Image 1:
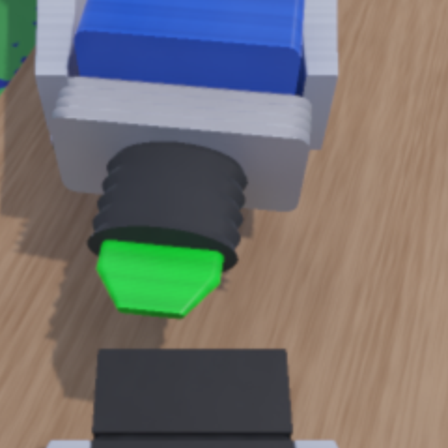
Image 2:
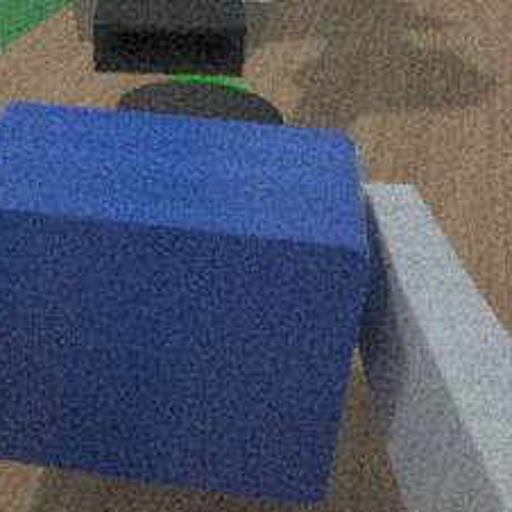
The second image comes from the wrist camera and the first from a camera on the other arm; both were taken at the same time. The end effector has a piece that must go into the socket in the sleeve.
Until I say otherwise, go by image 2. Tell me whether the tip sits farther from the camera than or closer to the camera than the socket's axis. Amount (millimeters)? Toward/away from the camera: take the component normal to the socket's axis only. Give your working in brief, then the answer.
Image 2: tip at (207, 81), socket at (169, 50)
Image 1: tip at (150, 313), socket at (192, 364)
Let g be the gap along the axis, d the offset away from image 2's camera, and s the offset to the right in image 2
s ≈ 8.2 mm
In image 2 it looks 6.1 mm out along the axis: 0.4 g + 0.92 d - 0.06 s = 6.1
In image 1 it looks 10.2 mm out along the axis: 0.87 g - 0.49 d + 0.02 s = 10.2
Solving: g = 12.5 mm, d = 1.7 mm
Final answer: Farther, 1.7 mm
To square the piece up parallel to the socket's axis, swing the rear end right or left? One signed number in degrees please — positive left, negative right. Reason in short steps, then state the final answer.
Tip at (207, 81)
50 mm back along its center line: (173, 223)
If it were straight, that would be at (215, 226)
The difference has a component of 42.3 px left
At about 6.62 px/mm, that's 42.3 / 6.62 = 6.4 mm
Its rear end leans asin(6.4 / 50) = 7° that way, so its tip points right
Final answer: -7
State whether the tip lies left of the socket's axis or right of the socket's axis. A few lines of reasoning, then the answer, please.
Tip at (207, 81), socket at (169, 50)
Gap along the axis ≈ 12.5 mm
Pushed straight in, it lands at (206, 57)
Its miss has a component of 37.0 px right
Scale that way ≈ 4.5 px/mm
Offset = 37.0 / 4.5 = 8.2 mm
Final answer: Right
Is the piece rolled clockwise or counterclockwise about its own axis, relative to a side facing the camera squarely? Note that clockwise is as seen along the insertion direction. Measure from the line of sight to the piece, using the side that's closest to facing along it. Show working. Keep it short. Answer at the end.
Across its tip, its midline runs from (175, 79) to (239, 84)
Square to the camera, that would run from (176, 74) to (238, 89)
So it's rolled about 9° counterclockwise
Final answer: Counterclockwise
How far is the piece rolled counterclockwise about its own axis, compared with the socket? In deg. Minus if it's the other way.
0
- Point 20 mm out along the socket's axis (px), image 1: (192, 278)
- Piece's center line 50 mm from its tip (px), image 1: (184, 136)
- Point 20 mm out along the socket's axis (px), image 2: (167, 90)
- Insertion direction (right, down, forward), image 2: [0.01, -0.49, 0.87]
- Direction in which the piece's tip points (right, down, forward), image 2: [0.14, -0.48, 0.87]
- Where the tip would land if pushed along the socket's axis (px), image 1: (148, 368)
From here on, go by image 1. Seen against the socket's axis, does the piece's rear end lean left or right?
Right
